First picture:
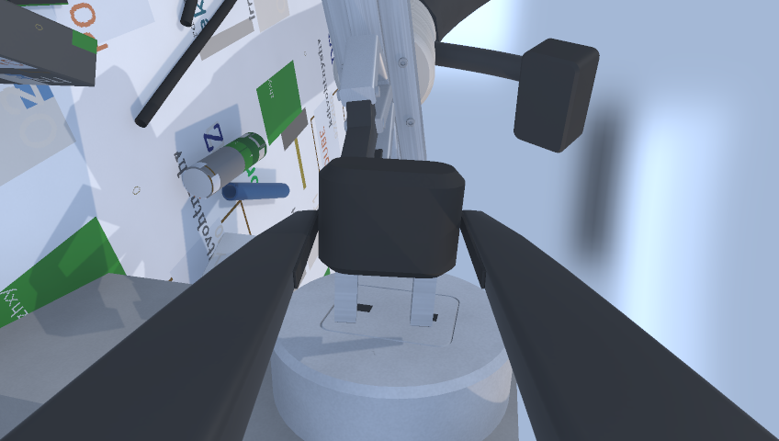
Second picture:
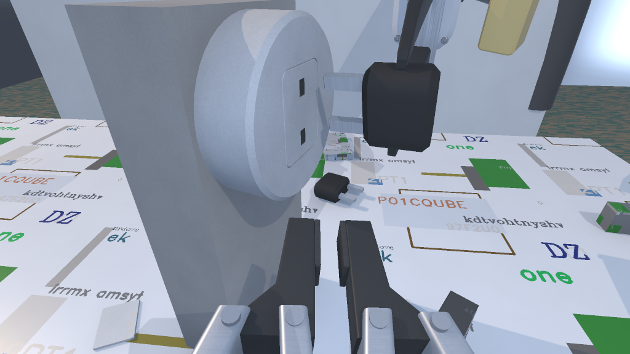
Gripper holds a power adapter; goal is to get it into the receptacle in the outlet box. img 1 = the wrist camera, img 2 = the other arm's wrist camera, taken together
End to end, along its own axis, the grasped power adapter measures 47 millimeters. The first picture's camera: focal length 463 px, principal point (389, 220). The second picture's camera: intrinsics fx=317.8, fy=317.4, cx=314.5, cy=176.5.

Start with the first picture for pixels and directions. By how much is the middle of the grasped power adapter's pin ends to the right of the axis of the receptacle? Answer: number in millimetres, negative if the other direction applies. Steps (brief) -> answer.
Tip at (383, 321), receptacle at (393, 311)
Gap along the axis ≈ 5.3 mm
Pushed straight in, it lands at (382, 337)
Its miss has a component of 9.9 px to the left
Scale that way ≈ 3.2 px/mm
Offset = 9.9 / 3.2 = 3.1 mm
Answer: -3.1
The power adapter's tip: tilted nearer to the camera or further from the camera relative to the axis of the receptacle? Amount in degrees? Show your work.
Tip at (383, 321)
30 mm back along its center line: (389, 226)
If it were straight, that would be at (384, 224)
The difference has a component of 1.5 px nearer to the camera
At about 1.18 px/mm, that's 1.5 / 1.18 = 1.3 mm
Its back end leans asin(1.3 / 30) = 2° that way, so its tip points further from the camera
Answer: 2° further
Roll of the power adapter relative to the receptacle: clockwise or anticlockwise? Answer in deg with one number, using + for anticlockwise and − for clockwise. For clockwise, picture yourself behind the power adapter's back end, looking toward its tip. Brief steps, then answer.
Across its tip, its midline runs from (334, 319) to (431, 324)
Matched to the receptacle, that would run from (337, 313) to (430, 330)
So it's rolled about 13° anticlockwise
Answer: 13
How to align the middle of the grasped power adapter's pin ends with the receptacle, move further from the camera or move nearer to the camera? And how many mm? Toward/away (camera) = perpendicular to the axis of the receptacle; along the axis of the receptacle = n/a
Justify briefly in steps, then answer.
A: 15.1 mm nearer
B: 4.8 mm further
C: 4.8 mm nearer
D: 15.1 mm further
The first picture: tip at (383, 321), receptacle at (393, 311)
The second picture: tip at (327, 103), receptacle at (302, 112)
Let g be the gap along the axis, d the offset away from the first picture's camera, and s the offset to the right in the first picture
s ≈ -3.1 mm
In the first picture it looks -2.9 mm out along the axis: 0.87 g + 0.49 d + 0.01 s = -2.9
In the second picture it looks 10.8 mm out along the axis: 0.91 g - 0.35 d - 0.24 s = 10.8
Solving: g = 5.2 mm, d = -15.1 mm
Answer: D
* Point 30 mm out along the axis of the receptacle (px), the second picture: (370, 123)
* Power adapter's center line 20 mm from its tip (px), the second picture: (370, 106)
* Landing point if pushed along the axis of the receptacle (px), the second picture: (317, 101)
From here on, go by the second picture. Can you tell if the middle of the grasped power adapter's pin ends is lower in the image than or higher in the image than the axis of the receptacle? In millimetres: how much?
5.8 mm higher
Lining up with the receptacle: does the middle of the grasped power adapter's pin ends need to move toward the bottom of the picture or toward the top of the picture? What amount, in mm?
5.8 mm down
